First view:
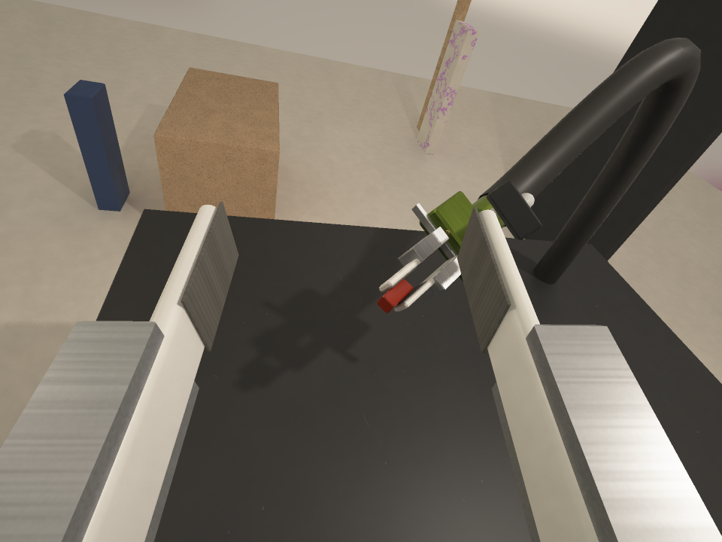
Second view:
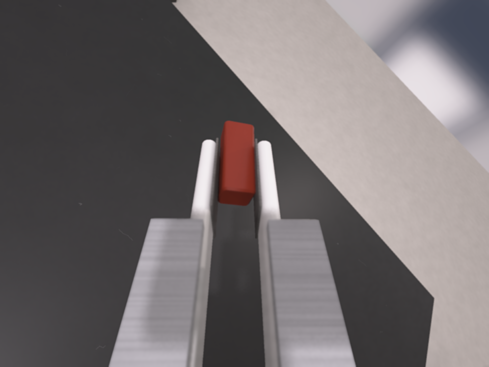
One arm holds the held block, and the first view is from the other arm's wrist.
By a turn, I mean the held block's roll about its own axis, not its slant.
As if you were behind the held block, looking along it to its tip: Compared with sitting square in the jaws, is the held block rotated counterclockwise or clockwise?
clockwise

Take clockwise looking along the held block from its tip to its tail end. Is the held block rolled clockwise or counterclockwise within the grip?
counterclockwise

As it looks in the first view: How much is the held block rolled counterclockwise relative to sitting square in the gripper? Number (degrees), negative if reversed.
12

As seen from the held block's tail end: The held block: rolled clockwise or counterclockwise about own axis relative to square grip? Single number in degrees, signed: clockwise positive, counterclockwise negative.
12
